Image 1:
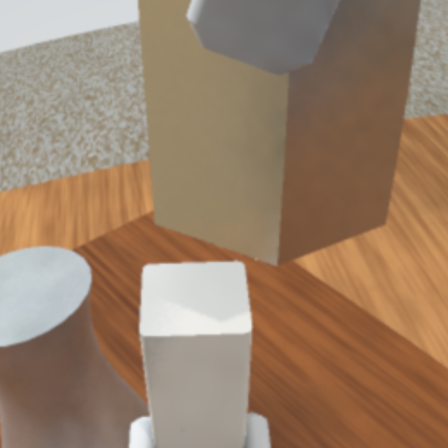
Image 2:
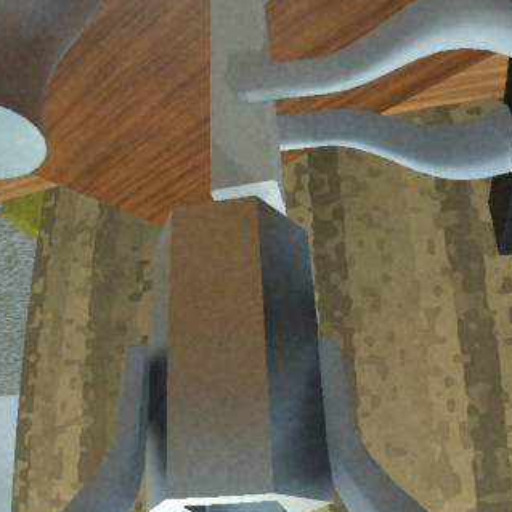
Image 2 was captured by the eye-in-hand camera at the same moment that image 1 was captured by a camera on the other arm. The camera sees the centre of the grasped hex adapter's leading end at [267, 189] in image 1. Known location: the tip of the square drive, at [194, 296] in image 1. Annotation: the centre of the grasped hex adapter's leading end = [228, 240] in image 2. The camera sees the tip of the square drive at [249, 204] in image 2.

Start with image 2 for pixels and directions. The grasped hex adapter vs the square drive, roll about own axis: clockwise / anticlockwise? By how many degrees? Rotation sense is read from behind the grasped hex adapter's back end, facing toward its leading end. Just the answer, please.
Clockwise, 2°
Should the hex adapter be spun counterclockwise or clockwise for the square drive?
Counterclockwise
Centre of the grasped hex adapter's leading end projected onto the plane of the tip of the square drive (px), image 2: [226, 181]
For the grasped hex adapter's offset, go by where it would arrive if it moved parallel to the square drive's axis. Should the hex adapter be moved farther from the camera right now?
Yes
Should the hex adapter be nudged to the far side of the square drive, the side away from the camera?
Yes
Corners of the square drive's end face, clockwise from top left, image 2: [209, 190], [276, 179], [287, 218], [226, 227]
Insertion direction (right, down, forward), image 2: [-0.03, -0.85, 0.52]
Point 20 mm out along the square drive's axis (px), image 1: [189, 148]
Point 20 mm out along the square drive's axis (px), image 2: [254, 295]
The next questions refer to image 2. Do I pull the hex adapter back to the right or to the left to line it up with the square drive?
right
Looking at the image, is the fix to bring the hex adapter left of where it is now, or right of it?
The fix is to bring it right.
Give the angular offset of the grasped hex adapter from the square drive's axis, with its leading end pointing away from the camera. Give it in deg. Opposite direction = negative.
0
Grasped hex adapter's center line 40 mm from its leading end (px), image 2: [236, 472]
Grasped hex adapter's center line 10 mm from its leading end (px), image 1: [270, 107]
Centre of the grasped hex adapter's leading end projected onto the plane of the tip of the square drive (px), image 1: [262, 280]
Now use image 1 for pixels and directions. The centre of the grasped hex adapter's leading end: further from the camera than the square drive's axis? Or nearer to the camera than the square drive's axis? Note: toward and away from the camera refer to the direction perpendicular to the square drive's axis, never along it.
Further
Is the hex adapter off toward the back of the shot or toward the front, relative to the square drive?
Toward the back
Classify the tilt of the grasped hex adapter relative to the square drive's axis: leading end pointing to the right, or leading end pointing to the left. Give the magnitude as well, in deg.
0°
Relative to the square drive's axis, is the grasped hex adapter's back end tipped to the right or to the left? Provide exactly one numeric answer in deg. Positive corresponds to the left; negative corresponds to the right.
0
